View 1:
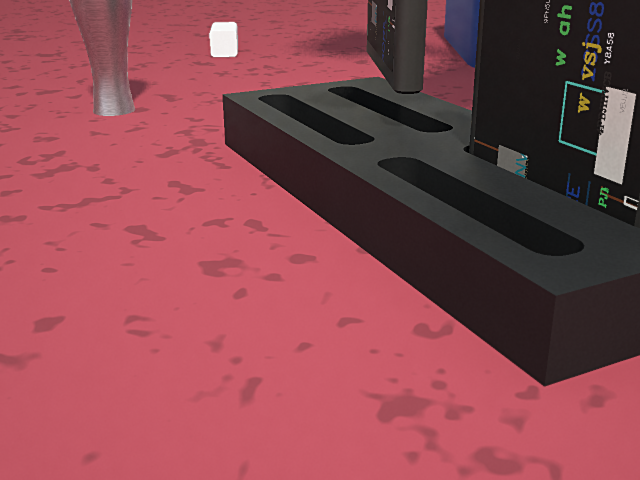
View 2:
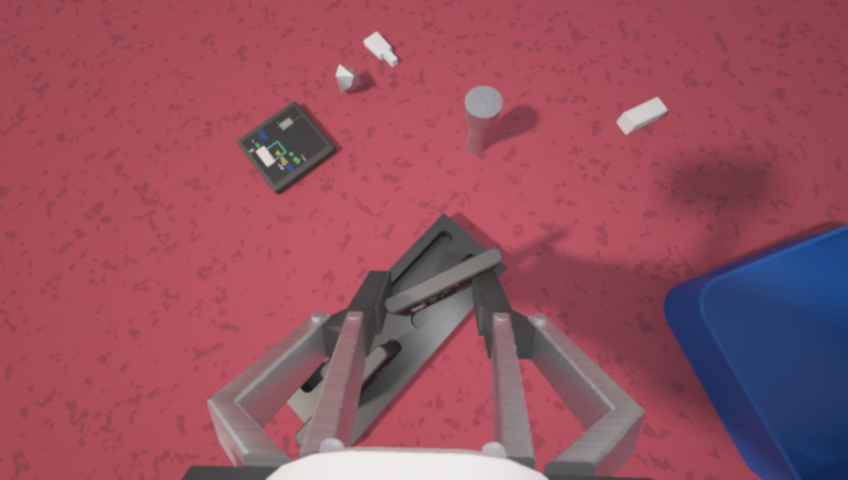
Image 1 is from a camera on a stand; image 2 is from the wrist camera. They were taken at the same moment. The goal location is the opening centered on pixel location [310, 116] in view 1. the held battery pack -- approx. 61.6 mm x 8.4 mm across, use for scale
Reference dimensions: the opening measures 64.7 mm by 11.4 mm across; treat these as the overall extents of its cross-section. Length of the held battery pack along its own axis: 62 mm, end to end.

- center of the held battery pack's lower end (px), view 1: [391, 71]
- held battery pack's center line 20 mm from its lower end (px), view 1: [394, 3]
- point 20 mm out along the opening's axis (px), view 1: [309, 49]
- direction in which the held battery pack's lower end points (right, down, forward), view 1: [0.00, 0.91, 0.41]
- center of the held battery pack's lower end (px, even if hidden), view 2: [445, 291]
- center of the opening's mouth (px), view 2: [418, 265]
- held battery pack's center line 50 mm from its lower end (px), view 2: [444, 282]
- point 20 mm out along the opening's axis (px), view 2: [416, 260]
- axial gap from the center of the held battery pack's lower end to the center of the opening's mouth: 11 mm
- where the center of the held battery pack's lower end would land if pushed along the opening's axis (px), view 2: [445, 293]
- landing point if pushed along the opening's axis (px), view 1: [390, 107]

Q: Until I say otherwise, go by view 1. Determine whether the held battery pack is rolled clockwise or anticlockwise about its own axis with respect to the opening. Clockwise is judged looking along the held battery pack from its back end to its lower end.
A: clockwise

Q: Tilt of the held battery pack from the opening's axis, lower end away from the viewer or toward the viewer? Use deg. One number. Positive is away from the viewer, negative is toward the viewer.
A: 0

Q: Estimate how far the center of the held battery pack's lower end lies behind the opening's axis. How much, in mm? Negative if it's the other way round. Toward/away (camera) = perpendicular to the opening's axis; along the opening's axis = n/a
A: 11

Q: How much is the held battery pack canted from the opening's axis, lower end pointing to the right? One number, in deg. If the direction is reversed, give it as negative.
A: 0

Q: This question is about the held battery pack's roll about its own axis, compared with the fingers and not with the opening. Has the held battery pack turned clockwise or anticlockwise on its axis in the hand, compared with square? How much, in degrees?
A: anticlockwise, 26°

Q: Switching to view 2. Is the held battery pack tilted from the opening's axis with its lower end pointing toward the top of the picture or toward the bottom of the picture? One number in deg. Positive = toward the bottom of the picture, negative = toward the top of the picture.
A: -1

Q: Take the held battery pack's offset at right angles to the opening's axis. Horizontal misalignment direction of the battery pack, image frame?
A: right

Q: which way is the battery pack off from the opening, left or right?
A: right
